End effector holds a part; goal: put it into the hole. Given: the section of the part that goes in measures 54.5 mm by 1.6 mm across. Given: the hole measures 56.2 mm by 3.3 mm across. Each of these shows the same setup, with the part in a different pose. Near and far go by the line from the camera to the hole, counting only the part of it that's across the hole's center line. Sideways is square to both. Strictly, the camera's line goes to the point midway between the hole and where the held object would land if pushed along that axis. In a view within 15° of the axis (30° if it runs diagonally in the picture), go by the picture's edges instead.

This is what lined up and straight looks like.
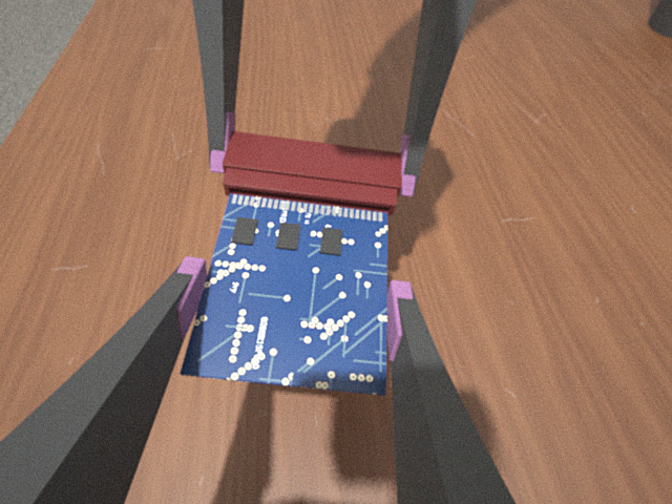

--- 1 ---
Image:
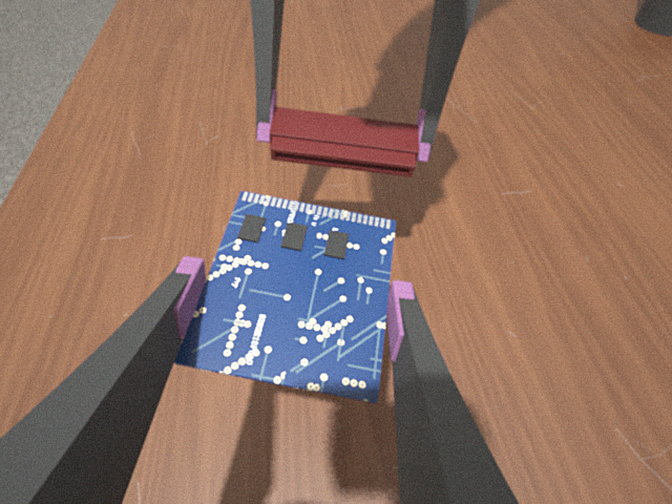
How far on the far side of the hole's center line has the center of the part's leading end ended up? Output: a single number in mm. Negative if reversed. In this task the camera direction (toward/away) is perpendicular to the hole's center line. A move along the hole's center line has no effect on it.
-10.9
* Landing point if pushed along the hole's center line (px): (325, 141)
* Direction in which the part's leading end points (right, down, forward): [0.16, -0.83, 0.54]

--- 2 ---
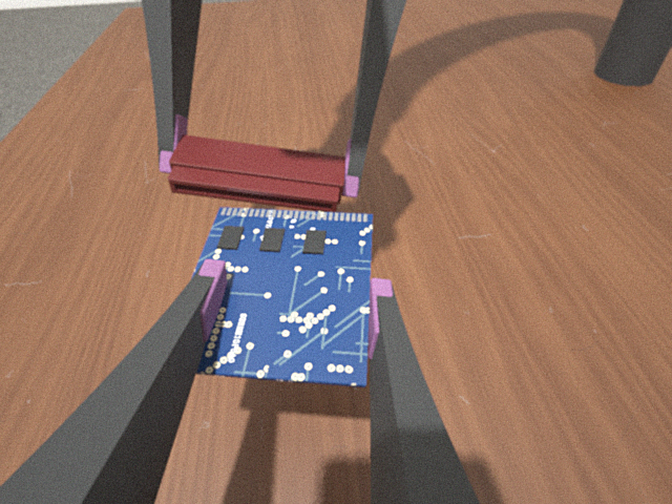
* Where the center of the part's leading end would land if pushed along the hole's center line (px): (296, 203)
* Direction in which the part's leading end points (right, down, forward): [0.09, -0.76, 0.64]

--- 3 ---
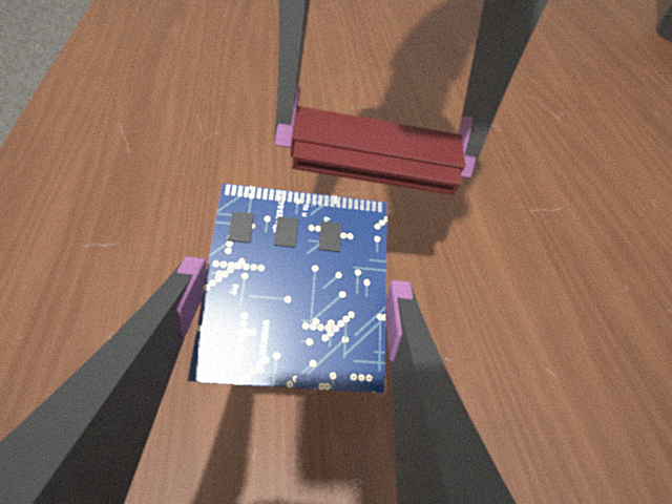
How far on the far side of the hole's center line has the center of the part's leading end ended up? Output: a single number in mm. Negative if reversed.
-2.3
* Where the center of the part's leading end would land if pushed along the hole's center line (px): (310, 166)
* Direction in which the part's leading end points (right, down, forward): [0.06, -0.94, 0.34]

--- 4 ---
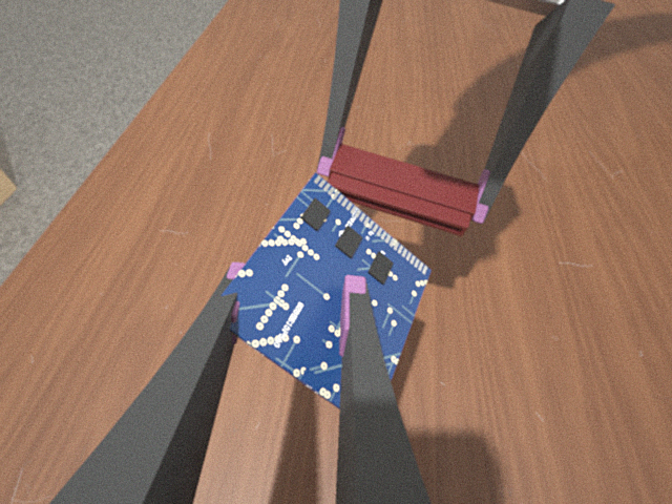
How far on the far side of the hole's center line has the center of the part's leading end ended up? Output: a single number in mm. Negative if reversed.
-15.7
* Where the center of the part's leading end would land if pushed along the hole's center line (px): (388, 181)
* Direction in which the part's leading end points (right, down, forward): [0.41, -0.69, 0.59]

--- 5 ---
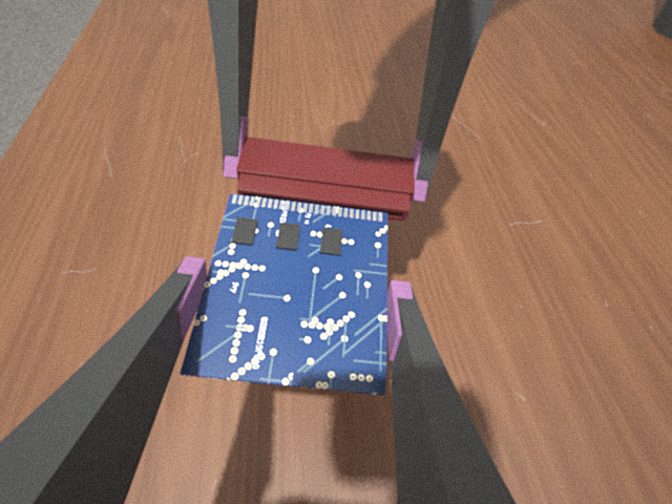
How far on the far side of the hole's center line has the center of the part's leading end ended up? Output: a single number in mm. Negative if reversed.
-0.9
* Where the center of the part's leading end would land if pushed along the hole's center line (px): (309, 202)
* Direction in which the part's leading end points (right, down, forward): [0.08, -0.85, 0.52]

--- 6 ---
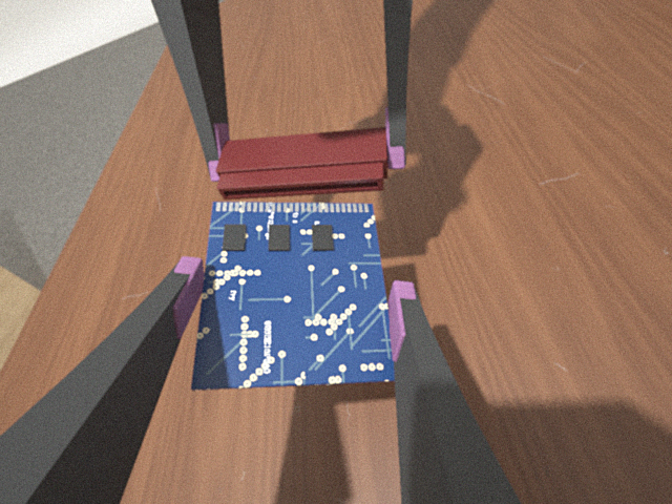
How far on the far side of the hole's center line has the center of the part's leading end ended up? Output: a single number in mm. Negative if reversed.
-0.4
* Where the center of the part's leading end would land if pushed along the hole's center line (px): (297, 188)
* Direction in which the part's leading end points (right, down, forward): [-0.07, -0.86, 0.51]

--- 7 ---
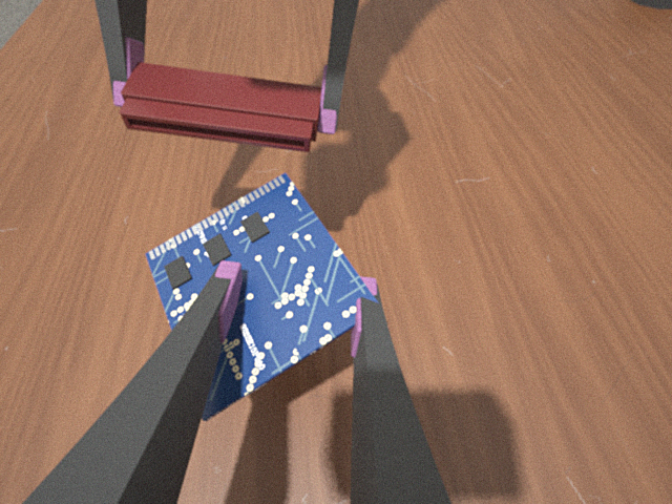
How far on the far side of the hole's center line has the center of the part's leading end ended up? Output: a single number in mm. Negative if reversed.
18.9
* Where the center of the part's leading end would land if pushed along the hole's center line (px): (228, 176)
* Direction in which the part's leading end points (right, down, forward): [-0.49, -0.70, 0.51]
